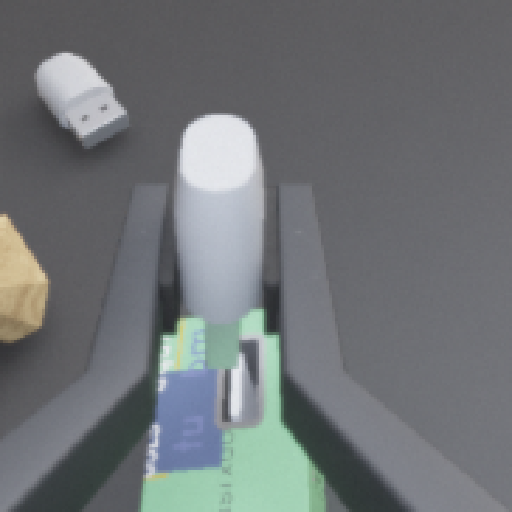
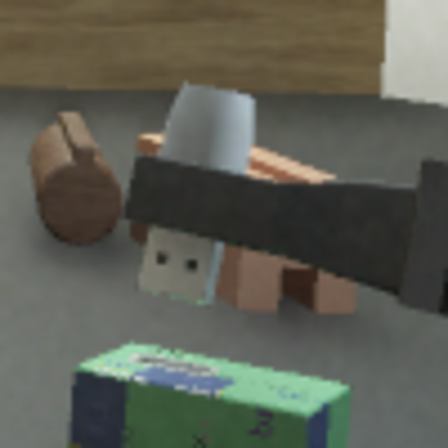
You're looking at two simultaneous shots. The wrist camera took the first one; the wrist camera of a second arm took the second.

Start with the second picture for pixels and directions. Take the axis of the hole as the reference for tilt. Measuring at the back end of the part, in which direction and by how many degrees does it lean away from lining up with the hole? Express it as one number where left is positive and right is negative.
-8°

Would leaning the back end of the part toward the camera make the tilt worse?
No

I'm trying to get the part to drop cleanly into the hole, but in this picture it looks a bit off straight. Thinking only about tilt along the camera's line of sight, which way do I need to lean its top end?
Toward the camera

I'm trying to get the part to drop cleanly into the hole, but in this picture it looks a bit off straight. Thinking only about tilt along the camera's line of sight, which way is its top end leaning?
Away from the camera
